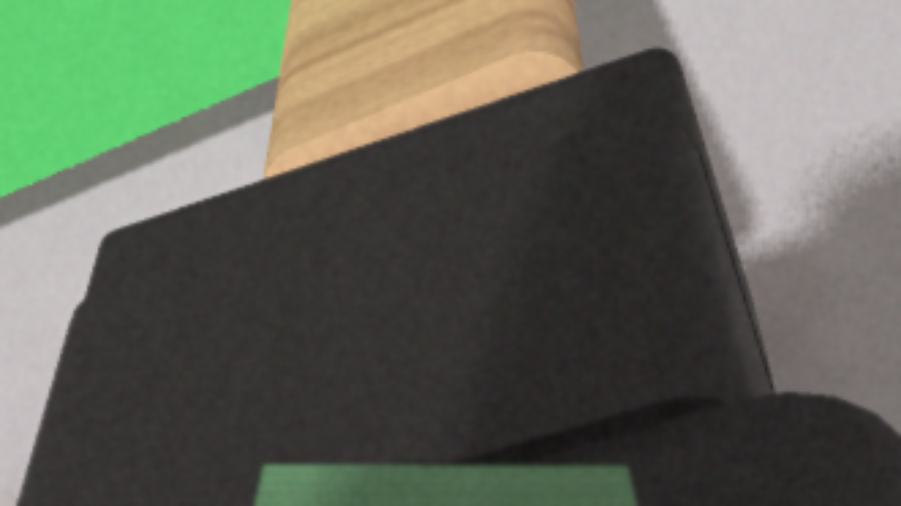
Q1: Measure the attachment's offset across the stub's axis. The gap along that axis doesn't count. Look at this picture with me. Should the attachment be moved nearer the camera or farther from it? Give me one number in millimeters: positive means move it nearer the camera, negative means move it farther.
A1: -1.4 mm
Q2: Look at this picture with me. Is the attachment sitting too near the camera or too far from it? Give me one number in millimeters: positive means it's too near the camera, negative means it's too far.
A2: +1.4 mm
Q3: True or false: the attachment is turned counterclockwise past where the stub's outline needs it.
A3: False
